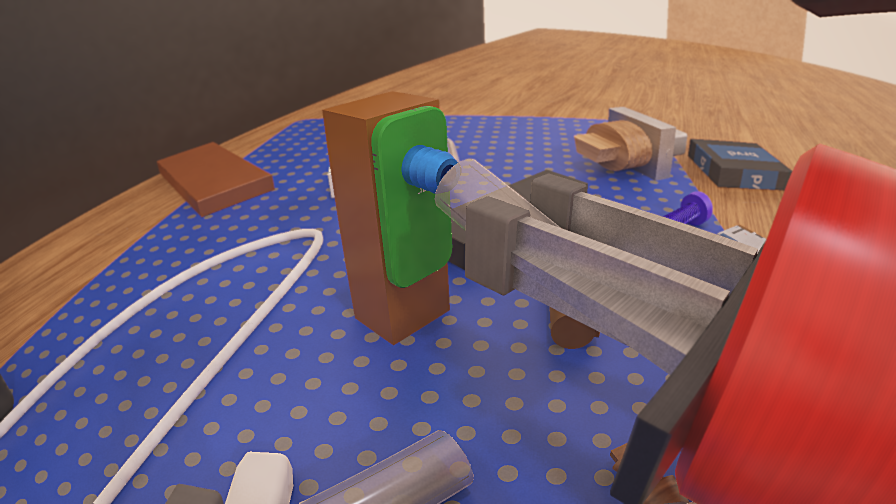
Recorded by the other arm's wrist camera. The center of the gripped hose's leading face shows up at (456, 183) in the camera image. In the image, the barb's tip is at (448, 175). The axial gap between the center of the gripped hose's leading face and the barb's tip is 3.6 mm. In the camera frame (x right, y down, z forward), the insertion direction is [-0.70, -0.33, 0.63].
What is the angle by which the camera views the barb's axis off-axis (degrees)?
48.0 degrees
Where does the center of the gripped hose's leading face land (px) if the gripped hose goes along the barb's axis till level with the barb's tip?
(448, 180)
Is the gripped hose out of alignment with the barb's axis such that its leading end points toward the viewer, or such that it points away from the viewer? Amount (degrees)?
Toward, 10.7 degrees
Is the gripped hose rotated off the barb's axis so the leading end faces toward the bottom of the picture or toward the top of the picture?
Up
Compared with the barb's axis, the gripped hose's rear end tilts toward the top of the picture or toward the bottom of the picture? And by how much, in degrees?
Down, 18.0 degrees
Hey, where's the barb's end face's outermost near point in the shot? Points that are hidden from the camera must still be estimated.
(437, 171)
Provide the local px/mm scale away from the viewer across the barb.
2.1
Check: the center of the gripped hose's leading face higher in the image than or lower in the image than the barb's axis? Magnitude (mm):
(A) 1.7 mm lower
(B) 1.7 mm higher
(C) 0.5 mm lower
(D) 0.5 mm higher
A
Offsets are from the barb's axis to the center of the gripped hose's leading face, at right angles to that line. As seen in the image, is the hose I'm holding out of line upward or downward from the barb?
downward
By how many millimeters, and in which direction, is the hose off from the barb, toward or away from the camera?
0.8 mm away from the camera
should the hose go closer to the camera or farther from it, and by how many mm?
closer to the camera, 0.8 mm
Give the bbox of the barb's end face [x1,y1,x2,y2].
[436, 158, 460, 191]
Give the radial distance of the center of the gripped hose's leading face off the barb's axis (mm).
1.8 mm
